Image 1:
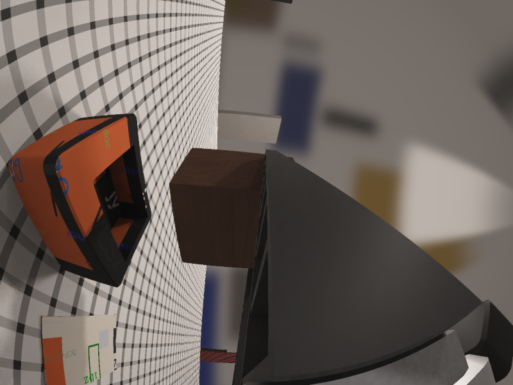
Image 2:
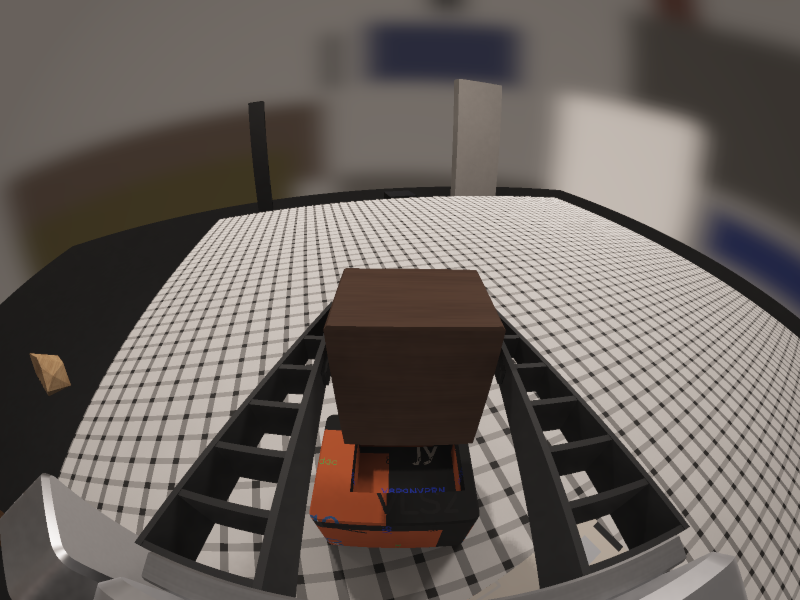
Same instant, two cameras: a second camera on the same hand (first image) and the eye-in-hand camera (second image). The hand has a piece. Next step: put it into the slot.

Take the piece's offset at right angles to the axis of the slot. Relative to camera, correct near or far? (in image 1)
Near
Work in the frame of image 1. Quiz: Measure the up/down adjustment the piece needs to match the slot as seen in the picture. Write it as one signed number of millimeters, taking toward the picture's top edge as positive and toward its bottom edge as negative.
-2.1 mm
